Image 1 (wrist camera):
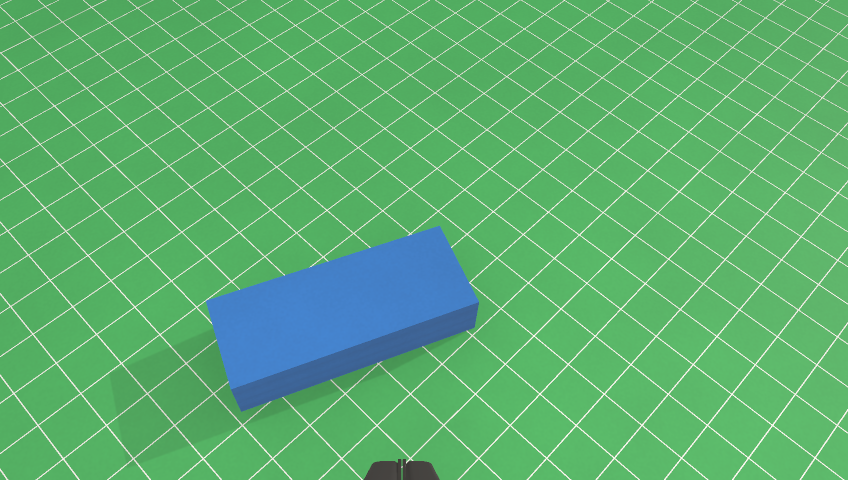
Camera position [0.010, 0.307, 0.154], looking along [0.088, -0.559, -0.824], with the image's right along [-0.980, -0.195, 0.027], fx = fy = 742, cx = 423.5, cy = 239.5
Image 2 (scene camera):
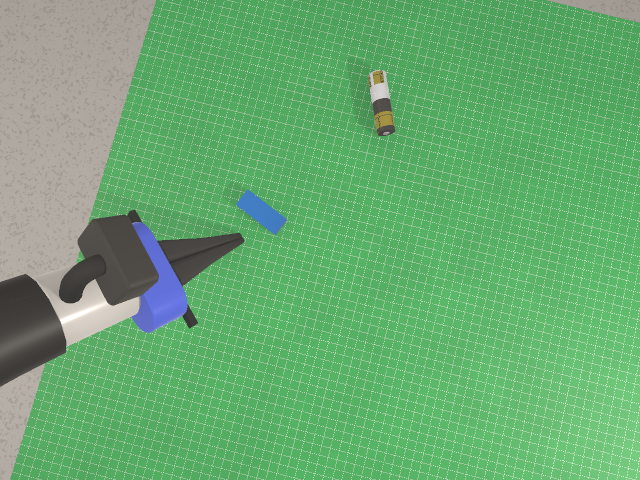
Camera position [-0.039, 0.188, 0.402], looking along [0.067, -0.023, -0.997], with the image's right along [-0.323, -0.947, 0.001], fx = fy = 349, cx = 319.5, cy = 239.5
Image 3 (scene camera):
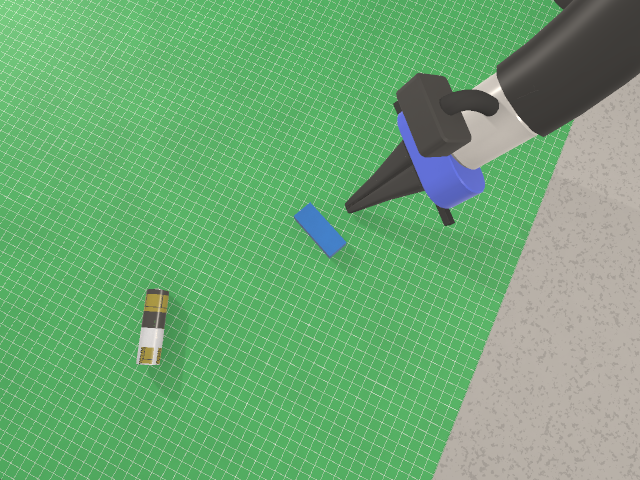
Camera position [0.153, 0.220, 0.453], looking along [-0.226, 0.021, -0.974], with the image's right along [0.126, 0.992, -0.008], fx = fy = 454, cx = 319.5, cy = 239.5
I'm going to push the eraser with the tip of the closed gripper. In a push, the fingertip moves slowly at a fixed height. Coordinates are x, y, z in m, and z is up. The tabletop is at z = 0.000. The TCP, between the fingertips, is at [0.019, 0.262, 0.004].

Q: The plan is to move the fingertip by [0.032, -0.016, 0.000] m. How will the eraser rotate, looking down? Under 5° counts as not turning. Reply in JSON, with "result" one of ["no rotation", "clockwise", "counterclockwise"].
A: {"result": "clockwise"}

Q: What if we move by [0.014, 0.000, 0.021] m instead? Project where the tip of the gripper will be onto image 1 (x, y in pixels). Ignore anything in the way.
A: [326, 416]

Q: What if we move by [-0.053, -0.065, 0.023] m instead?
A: [700, 193]

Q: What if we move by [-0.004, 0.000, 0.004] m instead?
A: [422, 466]

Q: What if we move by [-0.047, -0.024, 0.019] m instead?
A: [665, 365]
